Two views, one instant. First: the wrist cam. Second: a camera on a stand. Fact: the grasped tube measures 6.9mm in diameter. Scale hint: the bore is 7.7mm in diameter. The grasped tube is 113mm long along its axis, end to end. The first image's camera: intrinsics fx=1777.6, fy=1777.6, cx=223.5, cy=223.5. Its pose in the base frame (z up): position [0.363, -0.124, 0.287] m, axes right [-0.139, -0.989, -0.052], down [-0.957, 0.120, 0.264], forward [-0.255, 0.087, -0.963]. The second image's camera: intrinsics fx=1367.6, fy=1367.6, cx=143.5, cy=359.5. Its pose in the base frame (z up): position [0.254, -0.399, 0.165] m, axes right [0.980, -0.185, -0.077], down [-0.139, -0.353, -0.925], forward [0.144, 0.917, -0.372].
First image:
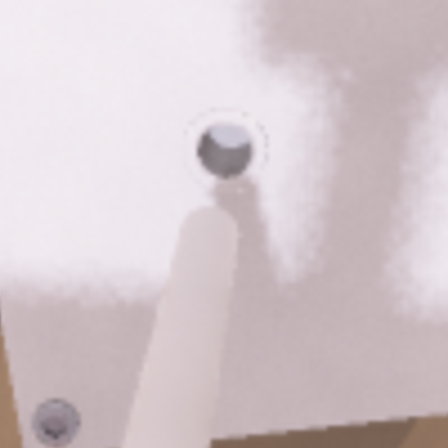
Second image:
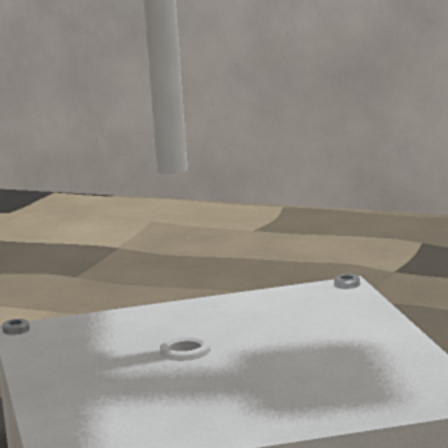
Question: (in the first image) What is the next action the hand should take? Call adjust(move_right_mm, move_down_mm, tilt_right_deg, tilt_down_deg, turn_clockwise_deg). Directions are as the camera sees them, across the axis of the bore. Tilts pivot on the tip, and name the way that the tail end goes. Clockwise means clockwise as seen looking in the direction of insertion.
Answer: adjust(-0.3, 0.0, 0, 0, 0)
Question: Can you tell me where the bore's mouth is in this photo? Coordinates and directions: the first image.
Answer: [224, 152]
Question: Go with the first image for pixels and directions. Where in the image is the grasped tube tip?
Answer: [208, 234]
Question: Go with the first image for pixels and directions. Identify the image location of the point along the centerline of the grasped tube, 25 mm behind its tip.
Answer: [195, 301]
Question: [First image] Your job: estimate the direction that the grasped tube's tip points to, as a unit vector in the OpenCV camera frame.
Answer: [0.05, -0.27, 0.96]
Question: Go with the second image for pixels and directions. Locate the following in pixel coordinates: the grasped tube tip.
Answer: [172, 170]
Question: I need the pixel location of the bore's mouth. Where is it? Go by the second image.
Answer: [184, 344]
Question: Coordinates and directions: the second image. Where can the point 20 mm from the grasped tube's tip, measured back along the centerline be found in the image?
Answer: [165, 81]
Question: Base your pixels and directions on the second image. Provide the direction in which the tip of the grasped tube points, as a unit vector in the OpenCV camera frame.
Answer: [0.08, 0.92, 0.38]
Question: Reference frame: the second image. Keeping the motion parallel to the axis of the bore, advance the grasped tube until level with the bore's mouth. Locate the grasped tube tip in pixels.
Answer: [184, 344]
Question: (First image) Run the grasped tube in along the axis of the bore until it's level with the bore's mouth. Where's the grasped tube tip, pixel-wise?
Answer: [227, 152]
